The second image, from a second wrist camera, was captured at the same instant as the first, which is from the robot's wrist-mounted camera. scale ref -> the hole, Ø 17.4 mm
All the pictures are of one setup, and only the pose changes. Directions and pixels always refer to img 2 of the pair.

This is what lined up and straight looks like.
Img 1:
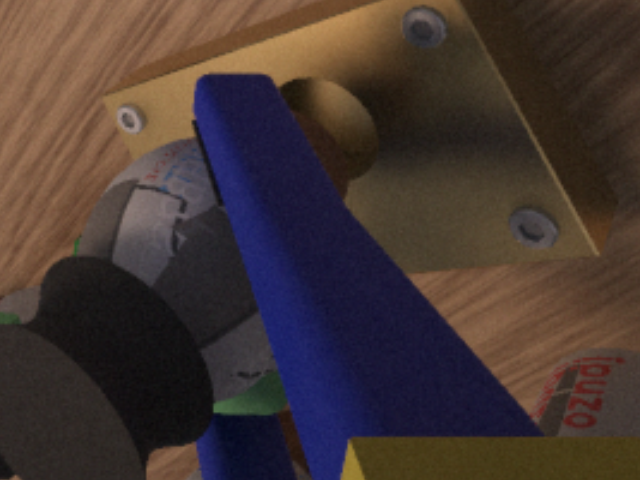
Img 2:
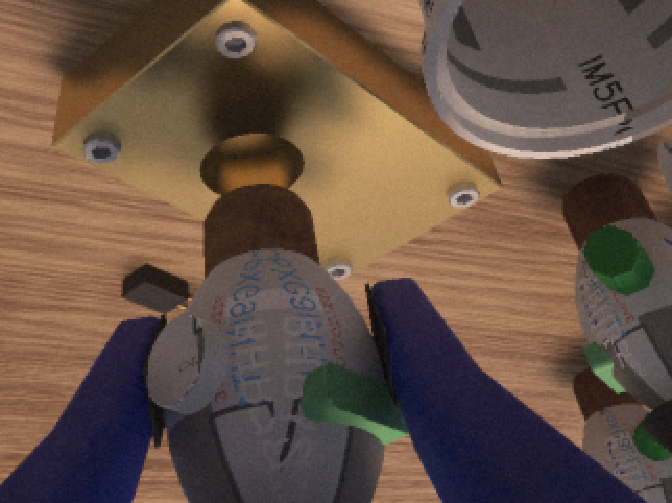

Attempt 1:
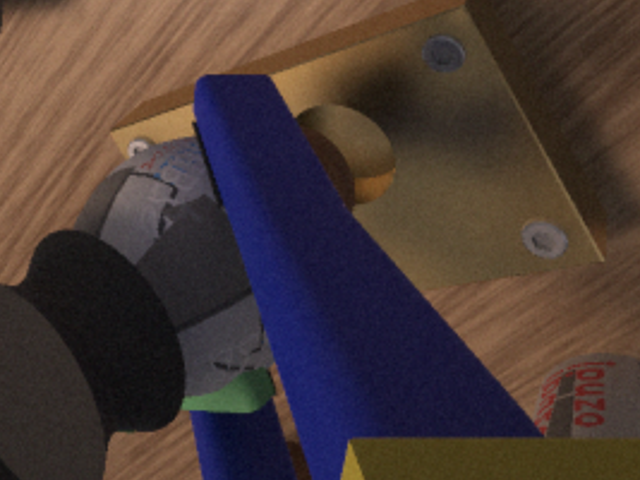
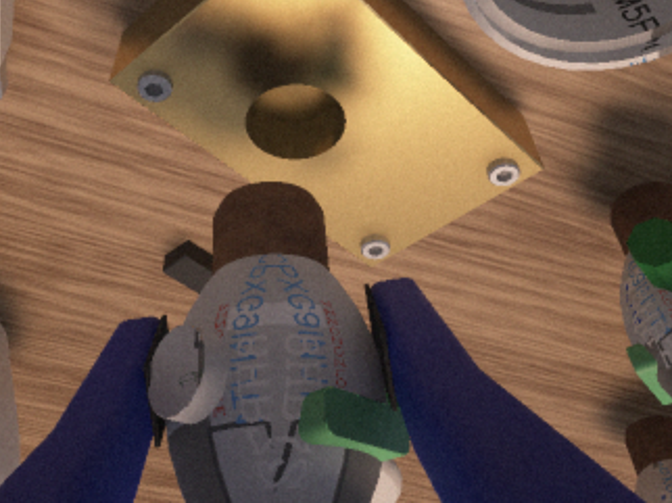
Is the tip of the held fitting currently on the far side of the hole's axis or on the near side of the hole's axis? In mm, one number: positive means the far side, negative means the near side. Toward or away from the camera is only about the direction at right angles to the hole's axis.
1.6
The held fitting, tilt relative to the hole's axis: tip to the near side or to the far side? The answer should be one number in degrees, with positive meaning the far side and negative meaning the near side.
-12
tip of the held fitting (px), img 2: (268, 206)
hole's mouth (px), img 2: (295, 123)

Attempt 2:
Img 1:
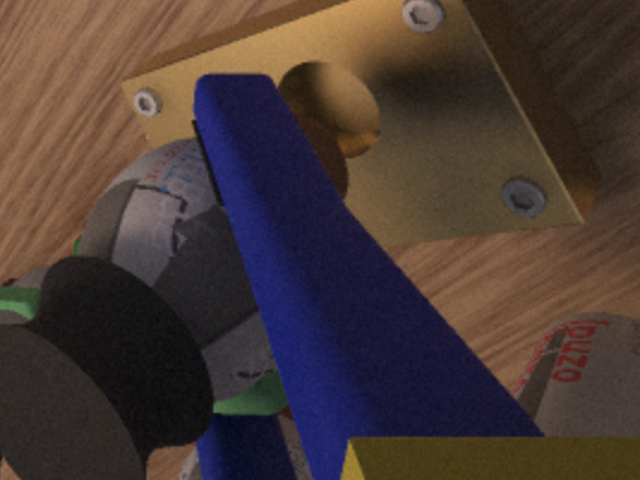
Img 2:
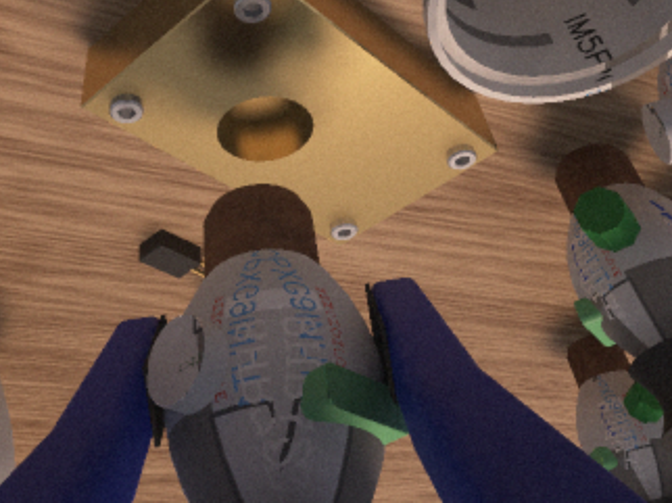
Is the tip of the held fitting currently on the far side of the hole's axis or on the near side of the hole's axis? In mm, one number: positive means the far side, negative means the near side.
-2.6
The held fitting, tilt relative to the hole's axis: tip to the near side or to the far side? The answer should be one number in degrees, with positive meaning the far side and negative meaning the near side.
0
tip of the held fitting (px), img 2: (256, 213)
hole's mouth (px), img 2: (265, 130)

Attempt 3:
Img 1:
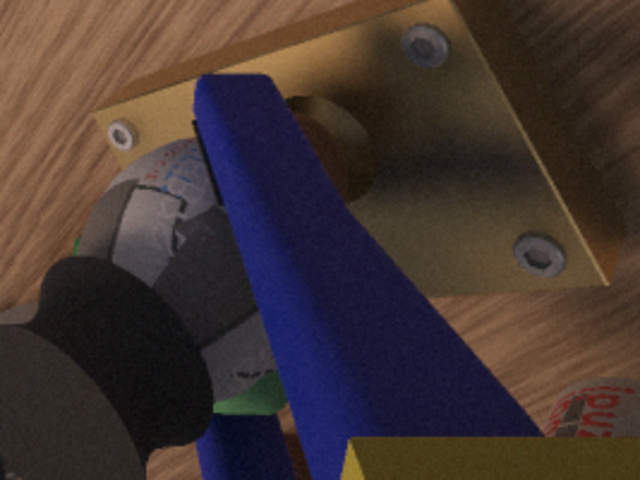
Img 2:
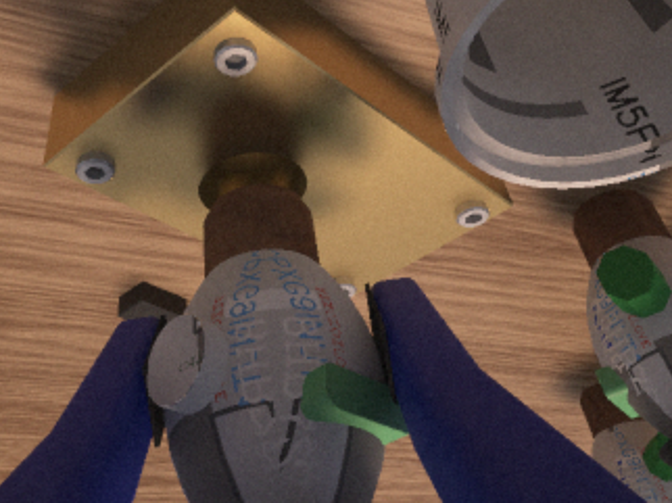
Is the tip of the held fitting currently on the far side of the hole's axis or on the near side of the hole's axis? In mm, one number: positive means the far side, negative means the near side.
1.7
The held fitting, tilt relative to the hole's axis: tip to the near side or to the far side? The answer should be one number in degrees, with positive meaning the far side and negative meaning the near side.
0
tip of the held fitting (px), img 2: (256, 213)
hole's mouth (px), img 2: (253, 188)

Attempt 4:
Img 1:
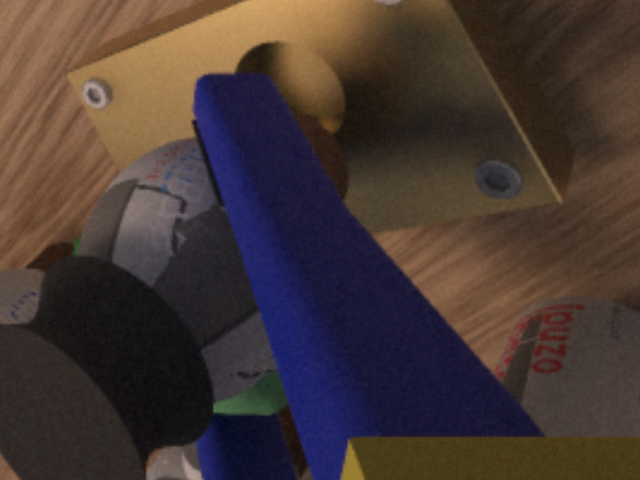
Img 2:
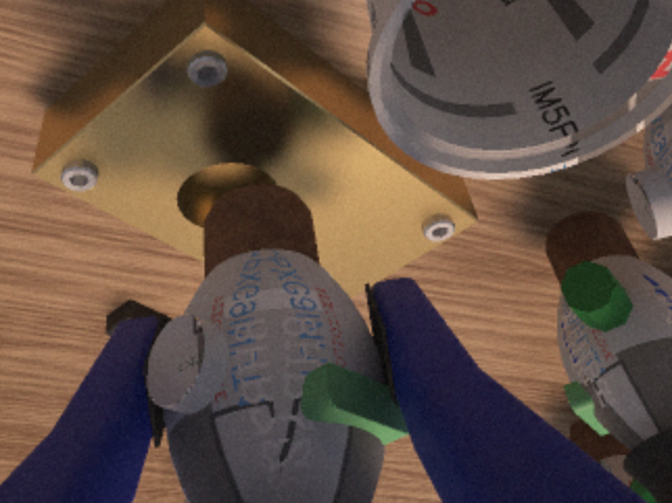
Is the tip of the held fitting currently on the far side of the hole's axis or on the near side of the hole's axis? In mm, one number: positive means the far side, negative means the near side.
-5.3
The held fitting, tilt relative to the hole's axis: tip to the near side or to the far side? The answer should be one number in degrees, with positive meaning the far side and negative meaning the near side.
-4
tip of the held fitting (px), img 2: (256, 213)
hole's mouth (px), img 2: (228, 198)
